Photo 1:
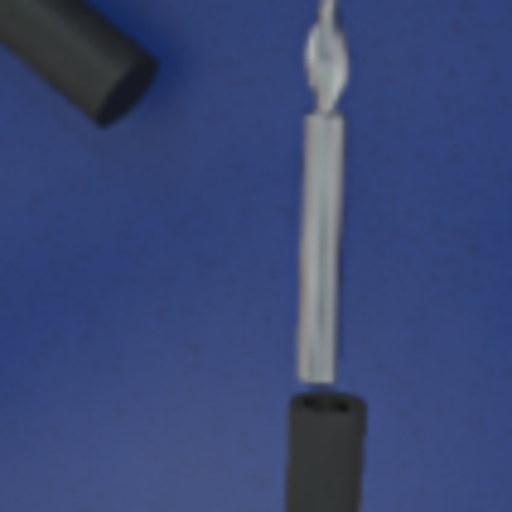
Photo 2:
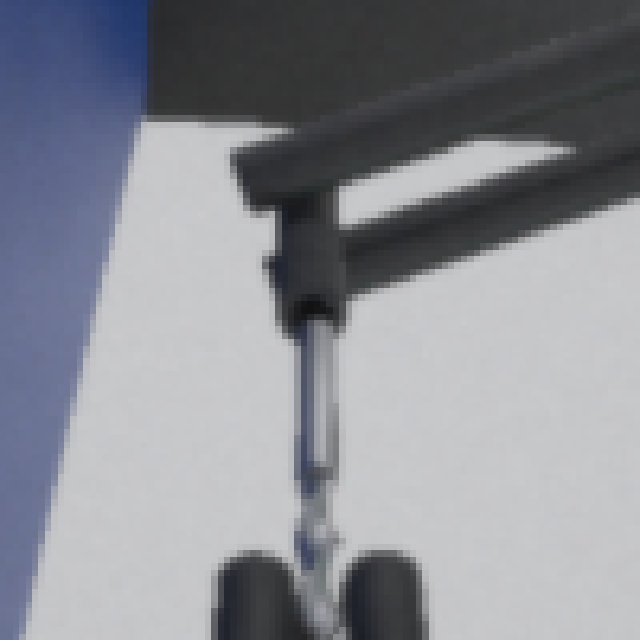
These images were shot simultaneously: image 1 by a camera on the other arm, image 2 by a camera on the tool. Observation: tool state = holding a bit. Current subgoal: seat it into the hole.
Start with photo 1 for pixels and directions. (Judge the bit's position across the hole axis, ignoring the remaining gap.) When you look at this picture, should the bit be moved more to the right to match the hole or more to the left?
right
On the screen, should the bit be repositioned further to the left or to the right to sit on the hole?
It should be repositioned further to the right.
